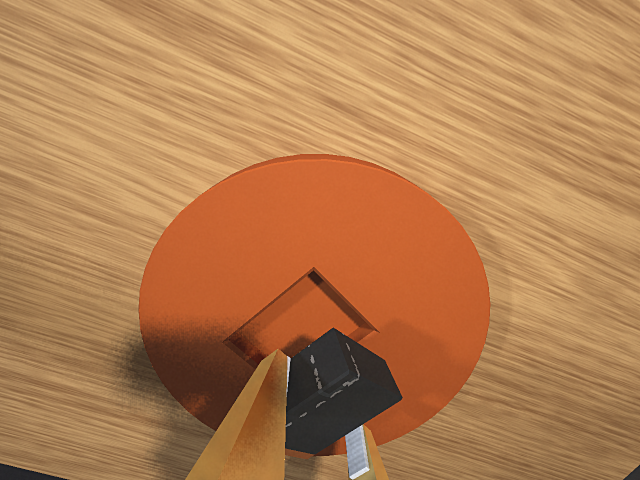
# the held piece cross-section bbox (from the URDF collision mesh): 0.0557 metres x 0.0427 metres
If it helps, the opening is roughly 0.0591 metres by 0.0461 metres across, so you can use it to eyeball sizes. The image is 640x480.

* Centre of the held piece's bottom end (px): [313, 376]
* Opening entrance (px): [300, 337]
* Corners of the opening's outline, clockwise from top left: [227, 342], [313, 272], [374, 332], [290, 393]
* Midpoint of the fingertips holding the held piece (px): [318, 394]
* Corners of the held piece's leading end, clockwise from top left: [238, 396], [332, 327], [381, 358], [298, 415]
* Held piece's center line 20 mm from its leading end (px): [325, 421]
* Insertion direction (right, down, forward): [-0.02, -0.36, 0.93]
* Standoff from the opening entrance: 19.9 mm
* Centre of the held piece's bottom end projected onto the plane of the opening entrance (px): [313, 347]
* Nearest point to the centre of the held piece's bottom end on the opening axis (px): [299, 365]

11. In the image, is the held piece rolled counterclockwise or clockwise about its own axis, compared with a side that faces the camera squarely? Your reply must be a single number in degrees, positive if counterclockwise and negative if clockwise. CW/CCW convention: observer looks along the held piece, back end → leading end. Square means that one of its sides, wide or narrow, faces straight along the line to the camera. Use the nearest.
31

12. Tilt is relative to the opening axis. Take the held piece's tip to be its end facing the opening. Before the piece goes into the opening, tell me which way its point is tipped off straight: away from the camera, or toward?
Toward

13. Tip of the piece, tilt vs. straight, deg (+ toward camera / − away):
16°

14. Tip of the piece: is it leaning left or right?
Left.

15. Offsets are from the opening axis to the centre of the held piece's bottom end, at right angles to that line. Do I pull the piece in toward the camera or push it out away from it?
Pull it in toward the camera, 6.3 mm.

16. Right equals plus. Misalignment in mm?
6.5 mm

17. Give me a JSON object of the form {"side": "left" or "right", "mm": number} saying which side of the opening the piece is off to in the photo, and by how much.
{"side": "right", "mm": 6.5}
